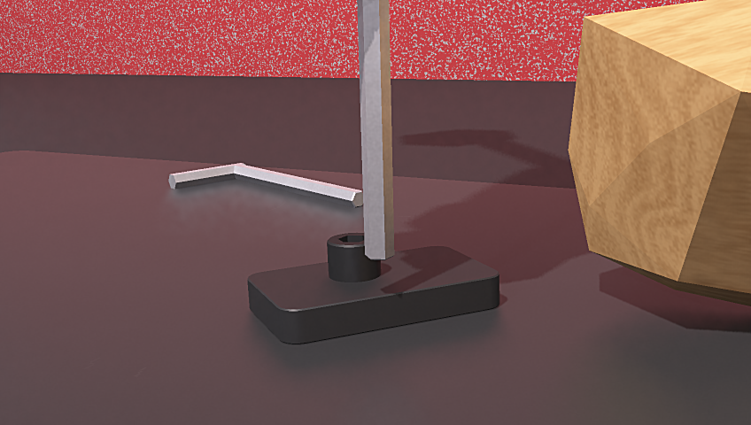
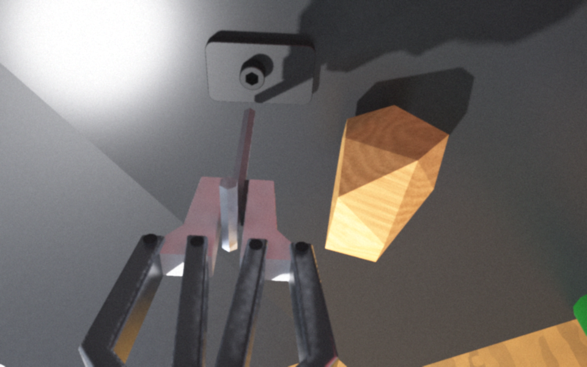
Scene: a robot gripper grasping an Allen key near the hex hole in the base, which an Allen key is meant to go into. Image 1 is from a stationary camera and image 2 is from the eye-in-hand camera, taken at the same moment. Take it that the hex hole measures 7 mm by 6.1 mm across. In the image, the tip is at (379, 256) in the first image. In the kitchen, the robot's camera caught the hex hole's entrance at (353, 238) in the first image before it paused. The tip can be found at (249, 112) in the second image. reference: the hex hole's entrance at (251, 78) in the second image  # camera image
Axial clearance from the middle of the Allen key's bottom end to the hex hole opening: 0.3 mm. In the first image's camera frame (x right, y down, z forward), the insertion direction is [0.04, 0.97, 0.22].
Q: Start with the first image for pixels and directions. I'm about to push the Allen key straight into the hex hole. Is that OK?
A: Not yet. Swing the Allen key's rear end 4° away from the camera, pivoting on its tip. Shift the Allen key 5.5 mm left and 17.0 mm away from the camera. Then slide it straight in.
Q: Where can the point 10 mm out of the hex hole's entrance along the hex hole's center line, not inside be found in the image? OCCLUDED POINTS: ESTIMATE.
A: (351, 195)
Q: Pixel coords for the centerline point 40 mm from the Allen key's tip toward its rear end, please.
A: (374, 63)
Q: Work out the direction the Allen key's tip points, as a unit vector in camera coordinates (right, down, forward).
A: [0.03, 0.96, 0.29]
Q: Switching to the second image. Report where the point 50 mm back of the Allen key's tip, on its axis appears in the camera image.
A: (239, 182)
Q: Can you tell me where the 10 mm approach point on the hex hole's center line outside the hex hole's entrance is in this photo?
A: (250, 88)
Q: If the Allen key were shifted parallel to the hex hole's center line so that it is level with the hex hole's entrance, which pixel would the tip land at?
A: (249, 112)
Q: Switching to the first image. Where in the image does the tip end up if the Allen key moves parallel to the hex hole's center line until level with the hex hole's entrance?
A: (379, 258)
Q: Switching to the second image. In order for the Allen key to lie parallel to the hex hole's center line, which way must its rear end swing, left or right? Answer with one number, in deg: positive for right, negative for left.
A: 0
